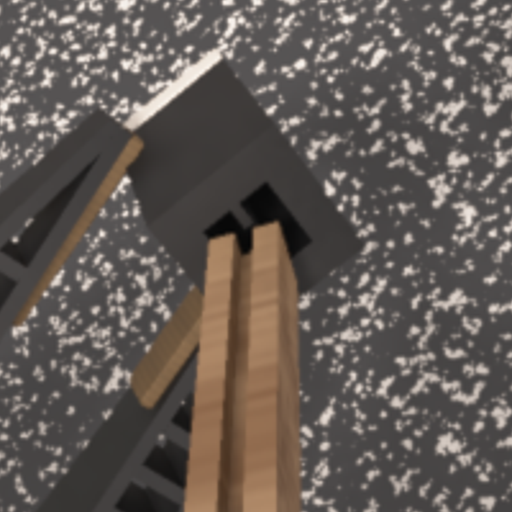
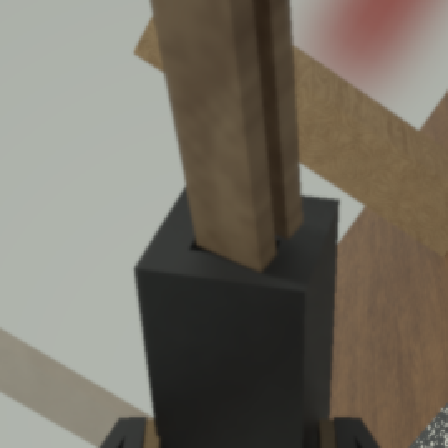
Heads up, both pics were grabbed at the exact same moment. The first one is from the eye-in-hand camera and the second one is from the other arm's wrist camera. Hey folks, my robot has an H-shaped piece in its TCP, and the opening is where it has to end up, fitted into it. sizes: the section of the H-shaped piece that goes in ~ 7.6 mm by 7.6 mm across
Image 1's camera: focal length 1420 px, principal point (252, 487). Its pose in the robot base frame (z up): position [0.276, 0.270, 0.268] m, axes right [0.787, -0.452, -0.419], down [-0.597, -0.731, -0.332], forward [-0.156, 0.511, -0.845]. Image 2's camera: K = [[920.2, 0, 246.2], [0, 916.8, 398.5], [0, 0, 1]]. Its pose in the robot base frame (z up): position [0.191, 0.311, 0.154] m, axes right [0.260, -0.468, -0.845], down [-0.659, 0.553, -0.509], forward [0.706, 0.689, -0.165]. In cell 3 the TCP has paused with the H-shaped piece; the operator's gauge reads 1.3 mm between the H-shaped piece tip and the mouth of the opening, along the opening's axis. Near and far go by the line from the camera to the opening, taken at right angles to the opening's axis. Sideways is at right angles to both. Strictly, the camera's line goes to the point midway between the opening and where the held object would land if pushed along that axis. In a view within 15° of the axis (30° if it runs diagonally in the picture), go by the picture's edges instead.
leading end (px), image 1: (253, 262)
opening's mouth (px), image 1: (258, 236)
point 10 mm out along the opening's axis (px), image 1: (276, 267)
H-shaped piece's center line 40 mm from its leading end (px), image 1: (245, 480)
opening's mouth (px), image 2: (241, 232)
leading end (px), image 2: (250, 233)
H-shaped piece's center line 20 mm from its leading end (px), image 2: (228, 60)
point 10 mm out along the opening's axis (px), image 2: (238, 142)
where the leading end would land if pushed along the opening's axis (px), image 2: (250, 244)
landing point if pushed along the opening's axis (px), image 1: (251, 258)
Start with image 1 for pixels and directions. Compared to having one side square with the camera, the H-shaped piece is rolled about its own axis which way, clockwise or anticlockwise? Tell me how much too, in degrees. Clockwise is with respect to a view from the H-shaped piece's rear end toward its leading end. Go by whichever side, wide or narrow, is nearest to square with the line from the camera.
anticlockwise, 18°
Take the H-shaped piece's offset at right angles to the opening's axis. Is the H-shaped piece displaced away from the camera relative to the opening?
Yes
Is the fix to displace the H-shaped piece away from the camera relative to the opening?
No
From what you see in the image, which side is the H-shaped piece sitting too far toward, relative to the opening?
The left
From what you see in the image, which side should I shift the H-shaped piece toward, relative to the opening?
The right
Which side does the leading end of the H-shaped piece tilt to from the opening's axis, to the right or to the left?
right
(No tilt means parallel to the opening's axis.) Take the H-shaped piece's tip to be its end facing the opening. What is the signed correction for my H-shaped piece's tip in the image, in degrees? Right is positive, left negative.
-14°
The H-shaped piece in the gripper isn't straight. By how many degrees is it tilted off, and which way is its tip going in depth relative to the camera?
2°, tip toward the camera
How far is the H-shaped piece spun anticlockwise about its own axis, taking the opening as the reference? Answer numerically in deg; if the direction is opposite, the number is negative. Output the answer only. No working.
-20
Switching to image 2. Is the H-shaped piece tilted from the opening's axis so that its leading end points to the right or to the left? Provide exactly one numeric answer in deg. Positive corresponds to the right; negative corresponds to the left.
4
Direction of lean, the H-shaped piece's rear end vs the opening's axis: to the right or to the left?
left
